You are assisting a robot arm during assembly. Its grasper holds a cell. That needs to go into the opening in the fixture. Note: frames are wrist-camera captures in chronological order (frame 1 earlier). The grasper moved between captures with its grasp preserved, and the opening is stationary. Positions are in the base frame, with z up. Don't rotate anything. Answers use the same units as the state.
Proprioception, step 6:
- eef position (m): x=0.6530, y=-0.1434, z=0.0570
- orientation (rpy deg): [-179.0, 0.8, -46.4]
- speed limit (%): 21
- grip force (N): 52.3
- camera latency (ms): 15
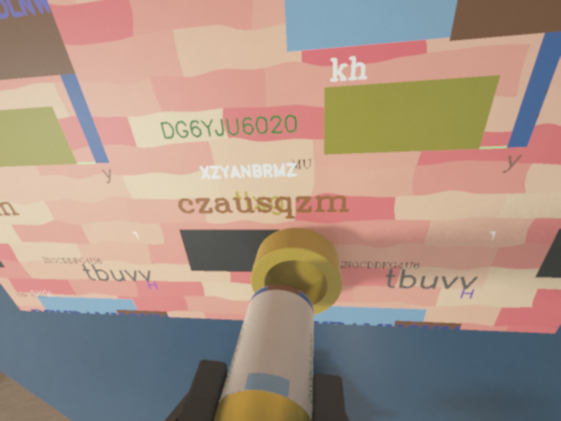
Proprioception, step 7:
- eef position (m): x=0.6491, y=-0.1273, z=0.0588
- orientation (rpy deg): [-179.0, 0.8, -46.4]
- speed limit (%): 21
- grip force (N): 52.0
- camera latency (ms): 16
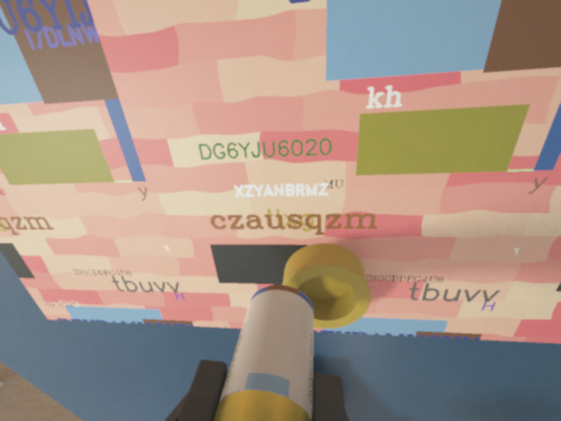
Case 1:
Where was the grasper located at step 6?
x=0.6530, y=-0.1434, z=0.0570

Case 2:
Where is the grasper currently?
x=0.6491, y=-0.1273, z=0.0588

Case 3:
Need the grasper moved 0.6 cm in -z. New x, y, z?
x=0.6491, y=-0.1273, z=0.0528

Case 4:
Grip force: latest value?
52.0 N
